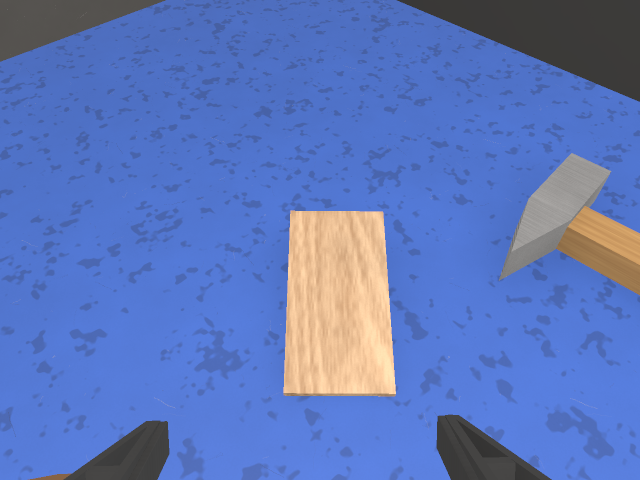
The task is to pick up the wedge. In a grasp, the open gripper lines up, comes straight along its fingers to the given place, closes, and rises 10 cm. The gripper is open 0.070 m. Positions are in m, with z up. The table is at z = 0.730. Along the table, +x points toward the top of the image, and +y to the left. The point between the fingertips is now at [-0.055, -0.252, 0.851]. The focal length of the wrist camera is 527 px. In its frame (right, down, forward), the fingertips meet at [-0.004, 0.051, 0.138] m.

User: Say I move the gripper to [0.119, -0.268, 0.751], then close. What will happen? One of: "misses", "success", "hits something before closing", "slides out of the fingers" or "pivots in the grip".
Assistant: success
